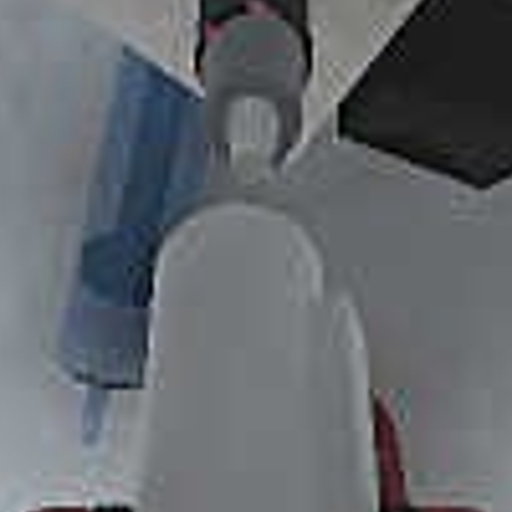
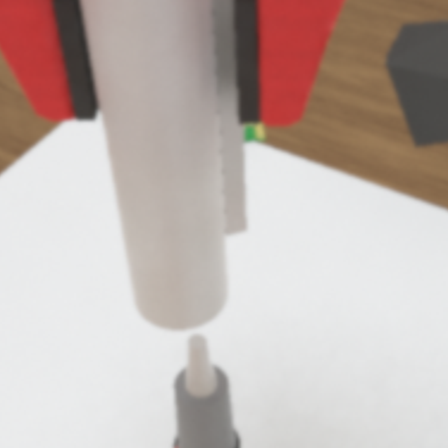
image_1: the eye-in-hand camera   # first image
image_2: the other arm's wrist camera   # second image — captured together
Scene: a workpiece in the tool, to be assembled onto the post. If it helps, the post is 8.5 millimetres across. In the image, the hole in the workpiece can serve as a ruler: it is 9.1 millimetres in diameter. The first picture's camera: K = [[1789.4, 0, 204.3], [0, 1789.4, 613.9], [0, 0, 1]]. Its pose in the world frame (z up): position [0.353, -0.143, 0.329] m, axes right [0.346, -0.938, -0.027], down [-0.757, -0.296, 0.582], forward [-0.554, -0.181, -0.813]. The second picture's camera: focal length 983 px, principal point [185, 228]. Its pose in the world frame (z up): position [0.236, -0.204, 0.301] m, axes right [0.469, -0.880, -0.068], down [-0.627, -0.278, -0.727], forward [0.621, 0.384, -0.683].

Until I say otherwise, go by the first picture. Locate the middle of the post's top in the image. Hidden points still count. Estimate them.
[251, 167]
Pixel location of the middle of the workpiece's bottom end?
[238, 278]
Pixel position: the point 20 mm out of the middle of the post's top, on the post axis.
[250, 286]
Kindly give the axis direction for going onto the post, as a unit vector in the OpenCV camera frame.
[0.03, -0.58, 0.81]
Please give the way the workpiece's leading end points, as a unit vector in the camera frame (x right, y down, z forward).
[0.02, -0.63, 0.78]
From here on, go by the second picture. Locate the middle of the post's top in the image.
[197, 340]
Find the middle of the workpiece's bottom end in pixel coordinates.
[181, 293]
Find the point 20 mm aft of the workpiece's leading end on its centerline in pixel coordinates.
[166, 171]
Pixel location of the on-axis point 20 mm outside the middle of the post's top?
[186, 228]
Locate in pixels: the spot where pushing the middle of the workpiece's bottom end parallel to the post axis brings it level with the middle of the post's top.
[187, 359]
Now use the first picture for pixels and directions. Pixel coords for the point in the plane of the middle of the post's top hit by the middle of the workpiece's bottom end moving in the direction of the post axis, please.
[240, 207]
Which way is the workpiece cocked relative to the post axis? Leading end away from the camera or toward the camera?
toward
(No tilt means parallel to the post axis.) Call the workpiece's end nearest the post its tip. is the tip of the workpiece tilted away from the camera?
no
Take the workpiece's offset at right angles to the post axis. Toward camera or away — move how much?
3.1 mm toward the camera.
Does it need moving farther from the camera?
No.
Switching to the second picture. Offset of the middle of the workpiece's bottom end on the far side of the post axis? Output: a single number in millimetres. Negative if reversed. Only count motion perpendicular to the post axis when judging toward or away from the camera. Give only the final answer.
-2.9
